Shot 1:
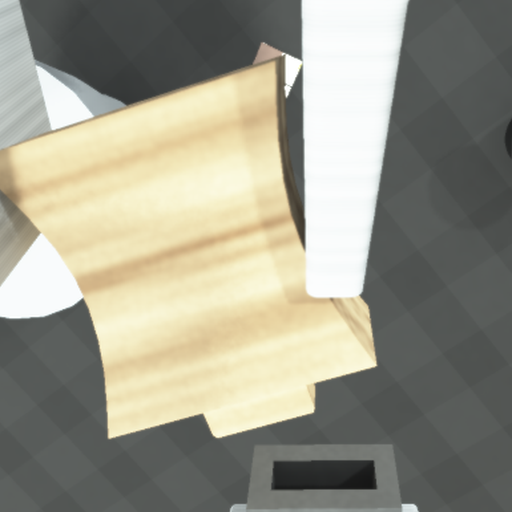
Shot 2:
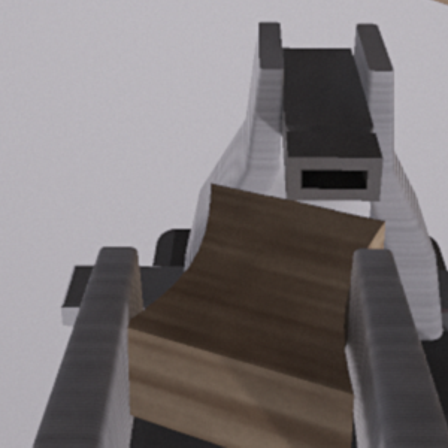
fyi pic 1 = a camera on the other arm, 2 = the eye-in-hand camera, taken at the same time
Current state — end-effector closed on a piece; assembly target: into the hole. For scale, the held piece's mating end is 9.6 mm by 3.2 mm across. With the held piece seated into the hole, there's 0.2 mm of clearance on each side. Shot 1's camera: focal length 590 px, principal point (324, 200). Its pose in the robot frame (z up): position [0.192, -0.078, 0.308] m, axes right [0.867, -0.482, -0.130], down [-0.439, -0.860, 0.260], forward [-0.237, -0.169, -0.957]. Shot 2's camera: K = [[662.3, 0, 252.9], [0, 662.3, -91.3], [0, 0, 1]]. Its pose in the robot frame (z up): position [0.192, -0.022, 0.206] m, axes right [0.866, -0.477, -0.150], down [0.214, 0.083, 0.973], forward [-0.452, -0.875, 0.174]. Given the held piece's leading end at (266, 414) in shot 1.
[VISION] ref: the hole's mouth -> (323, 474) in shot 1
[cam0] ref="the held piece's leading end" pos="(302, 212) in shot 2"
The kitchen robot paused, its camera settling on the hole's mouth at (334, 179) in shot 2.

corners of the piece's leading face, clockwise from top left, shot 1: (223, 416), (314, 392), (313, 412), (217, 437)
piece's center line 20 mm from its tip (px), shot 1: (187, 218)
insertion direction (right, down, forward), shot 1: [0.00, 0.93, 0.37]
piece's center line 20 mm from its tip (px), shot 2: (260, 323)
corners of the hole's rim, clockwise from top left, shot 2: (301, 169), (368, 170), (366, 189), (300, 189)
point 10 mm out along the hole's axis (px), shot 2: (343, 230)
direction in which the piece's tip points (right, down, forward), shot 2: [0.30, -0.18, 0.94]
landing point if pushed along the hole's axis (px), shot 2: (298, 177)
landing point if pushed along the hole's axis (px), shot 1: (269, 472)

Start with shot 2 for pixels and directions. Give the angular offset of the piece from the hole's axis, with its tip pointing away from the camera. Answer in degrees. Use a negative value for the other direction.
8.3

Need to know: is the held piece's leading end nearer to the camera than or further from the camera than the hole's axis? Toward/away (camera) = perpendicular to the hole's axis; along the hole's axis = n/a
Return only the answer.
nearer

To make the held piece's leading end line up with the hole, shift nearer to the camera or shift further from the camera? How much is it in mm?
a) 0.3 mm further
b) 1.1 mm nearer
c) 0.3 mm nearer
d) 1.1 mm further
d

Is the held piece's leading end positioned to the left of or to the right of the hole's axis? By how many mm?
left, 5.1 mm

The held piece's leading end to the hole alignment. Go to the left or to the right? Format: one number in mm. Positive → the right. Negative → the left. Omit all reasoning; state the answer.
5.1

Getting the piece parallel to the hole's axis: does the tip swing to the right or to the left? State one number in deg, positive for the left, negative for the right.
16.4

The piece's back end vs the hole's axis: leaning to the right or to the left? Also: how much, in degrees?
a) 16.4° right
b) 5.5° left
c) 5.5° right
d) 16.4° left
d

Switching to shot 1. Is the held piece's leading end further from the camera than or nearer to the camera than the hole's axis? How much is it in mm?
further, 0.6 mm

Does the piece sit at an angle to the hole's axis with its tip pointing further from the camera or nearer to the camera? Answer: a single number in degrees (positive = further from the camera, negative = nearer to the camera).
-6.6

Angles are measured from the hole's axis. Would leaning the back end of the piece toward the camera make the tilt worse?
No
